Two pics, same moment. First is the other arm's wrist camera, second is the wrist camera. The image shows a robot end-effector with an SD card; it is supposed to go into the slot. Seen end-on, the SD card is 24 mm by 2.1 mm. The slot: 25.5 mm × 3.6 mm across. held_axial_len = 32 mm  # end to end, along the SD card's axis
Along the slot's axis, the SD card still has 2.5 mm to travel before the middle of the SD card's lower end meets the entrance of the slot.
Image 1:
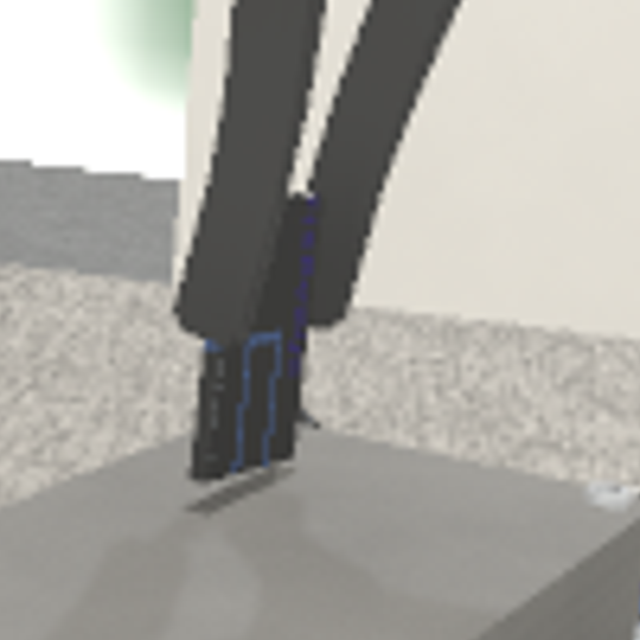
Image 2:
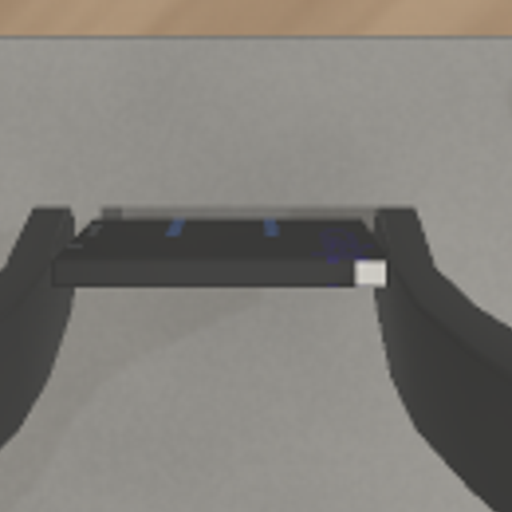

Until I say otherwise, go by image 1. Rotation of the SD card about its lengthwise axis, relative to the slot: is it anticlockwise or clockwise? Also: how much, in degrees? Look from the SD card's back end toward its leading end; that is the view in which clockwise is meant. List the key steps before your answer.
Across its leading end, its midline runs from (235,467) to (251,471)
Matched to the slot, that would run from (235,467) to (251,471)
So it's rolled about 0°
Answer: 0 deg

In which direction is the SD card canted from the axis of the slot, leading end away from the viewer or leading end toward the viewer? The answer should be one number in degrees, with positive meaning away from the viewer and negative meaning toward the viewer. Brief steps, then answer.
If it were straight, the SD card would be seen about 75° from end-on
It's seen about 79° from end-on
Its back end leans 79 - 75 = 4° away from the viewer, so its leading end points toward the viewer
Answer: -4

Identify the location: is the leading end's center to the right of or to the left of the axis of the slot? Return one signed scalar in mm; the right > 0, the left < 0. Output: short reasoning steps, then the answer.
Leading end at (243,469), slot at (243,488)
Gap along the axis ≈ 2.5 mm
Pushed straight in, it lands at (241,490)
Its miss has a component of 1.7 px to the left
Scale that way ≈ 8.48 px/mm
Offset = 1.7 / 8.48 = 0.2 mm
Answer: -0.2

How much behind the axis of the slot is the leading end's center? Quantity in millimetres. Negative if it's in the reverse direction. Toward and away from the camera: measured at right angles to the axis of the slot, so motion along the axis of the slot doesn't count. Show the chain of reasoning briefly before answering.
Leading end at (243,469), slot at (243,488)
Gap along the axis ≈ 2.5 mm
Pushed straight in, it lands at (241,490)
Its miss has a component of 1.7 px toward the viewer
Scale that way ≈ 2.31 px/mm
Offset = 1.7 / 2.31 = 0.7 mm
Answer: -0.7

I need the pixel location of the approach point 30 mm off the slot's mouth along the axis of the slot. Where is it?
(266,236)

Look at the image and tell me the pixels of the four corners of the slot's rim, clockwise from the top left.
(180,508), (275,464), (301,470), (207,514)

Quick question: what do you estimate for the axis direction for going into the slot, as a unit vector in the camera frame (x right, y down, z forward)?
[-0.11, 0.94, 0.33]

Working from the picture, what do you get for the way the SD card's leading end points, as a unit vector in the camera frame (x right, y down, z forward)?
[-0.12, 0.96, 0.25]

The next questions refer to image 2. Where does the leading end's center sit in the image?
(227,230)

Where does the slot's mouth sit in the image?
(238,226)

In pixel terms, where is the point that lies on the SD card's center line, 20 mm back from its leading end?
(223,255)

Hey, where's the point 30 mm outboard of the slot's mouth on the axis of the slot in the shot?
(203,271)

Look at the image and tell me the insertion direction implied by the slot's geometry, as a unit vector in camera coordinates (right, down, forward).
[0.08, 0.00, 1.00]

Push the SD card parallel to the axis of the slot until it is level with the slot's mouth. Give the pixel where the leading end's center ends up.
(230,227)
